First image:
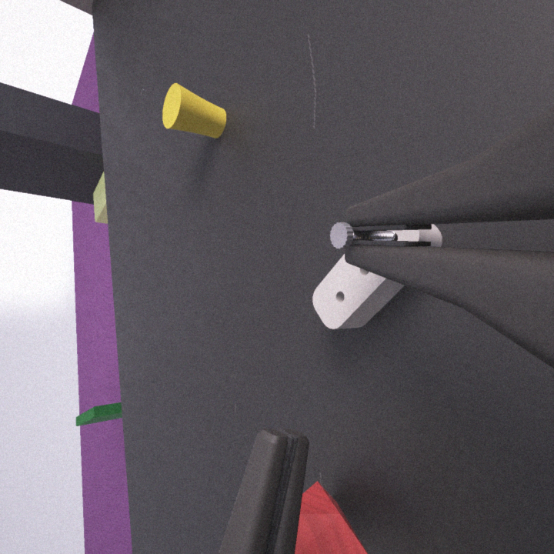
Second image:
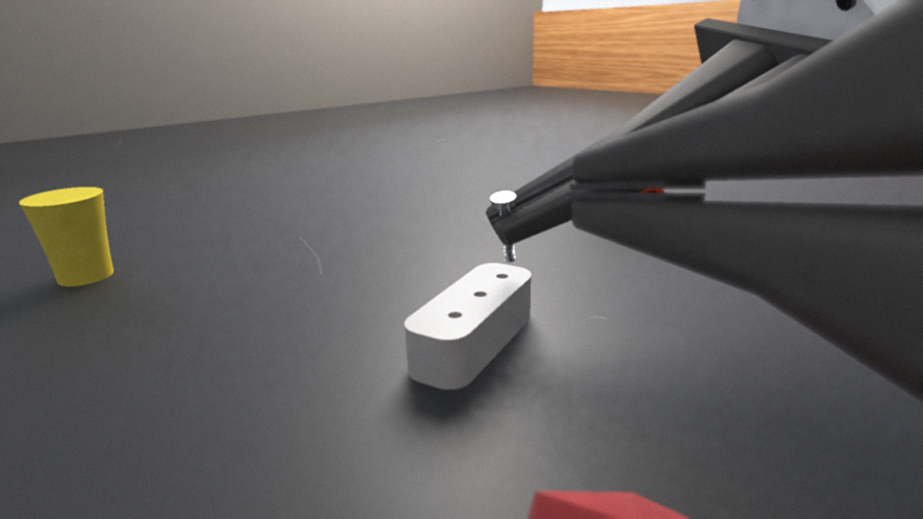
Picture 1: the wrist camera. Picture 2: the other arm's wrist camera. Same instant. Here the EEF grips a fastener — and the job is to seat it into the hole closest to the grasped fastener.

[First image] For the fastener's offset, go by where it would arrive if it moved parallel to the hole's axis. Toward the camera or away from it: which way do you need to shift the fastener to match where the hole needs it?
Away
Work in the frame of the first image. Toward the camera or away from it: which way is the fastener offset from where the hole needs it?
Toward
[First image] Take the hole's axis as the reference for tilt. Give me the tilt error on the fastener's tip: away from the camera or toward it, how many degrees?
Toward the camera, 7°
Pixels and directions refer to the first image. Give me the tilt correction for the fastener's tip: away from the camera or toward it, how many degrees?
Away from the camera, 7°
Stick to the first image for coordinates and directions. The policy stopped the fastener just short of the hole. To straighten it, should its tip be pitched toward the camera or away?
Its tip should be pitched away from the camera.
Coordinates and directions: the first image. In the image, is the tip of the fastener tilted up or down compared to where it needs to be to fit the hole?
up
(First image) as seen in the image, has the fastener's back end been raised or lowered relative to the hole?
it's been lowered.
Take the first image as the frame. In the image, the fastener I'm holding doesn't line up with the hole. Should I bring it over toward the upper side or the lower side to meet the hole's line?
lower
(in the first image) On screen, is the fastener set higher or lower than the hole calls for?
higher
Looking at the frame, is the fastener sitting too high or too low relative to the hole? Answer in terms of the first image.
Too high
